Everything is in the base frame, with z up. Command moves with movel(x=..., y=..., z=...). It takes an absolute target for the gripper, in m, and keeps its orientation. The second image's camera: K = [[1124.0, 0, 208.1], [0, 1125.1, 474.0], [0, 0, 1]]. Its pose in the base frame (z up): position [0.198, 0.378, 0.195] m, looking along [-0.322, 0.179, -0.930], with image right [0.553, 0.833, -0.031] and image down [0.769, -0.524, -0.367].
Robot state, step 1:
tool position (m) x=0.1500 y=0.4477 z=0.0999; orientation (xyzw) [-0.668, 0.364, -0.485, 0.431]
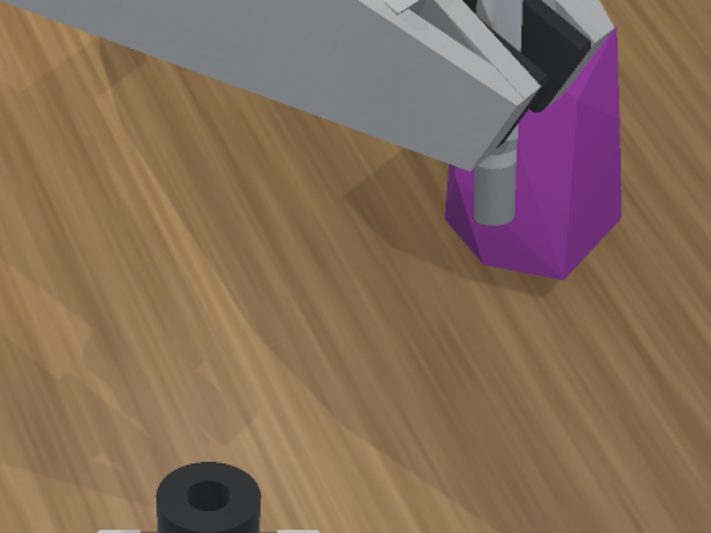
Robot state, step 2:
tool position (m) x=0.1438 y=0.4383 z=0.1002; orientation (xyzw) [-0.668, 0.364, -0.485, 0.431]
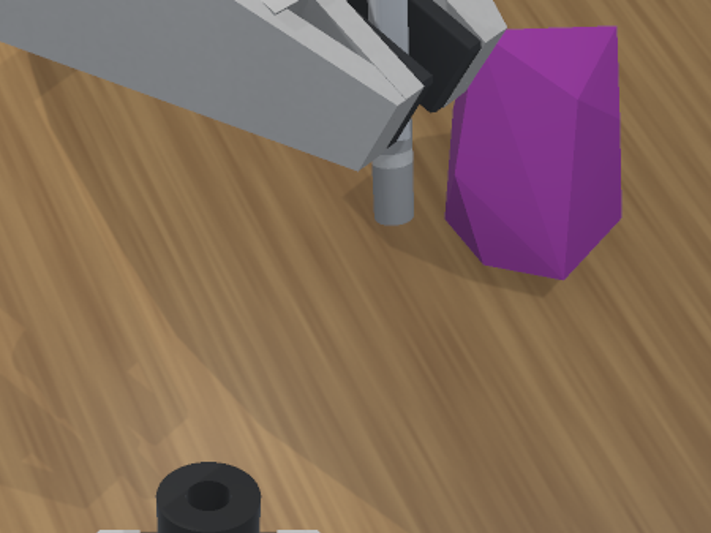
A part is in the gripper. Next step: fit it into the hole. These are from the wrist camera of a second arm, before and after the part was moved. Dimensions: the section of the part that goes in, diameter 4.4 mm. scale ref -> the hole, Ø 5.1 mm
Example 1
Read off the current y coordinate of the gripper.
0.4383
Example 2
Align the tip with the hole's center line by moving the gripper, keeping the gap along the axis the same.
movel(x=0.1483, y=0.4106, z=0.1108)
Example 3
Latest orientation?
[-0.668, 0.364, -0.485, 0.431]
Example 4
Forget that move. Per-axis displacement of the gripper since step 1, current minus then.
x=-0.0062 y=-0.0094 z=0.0003
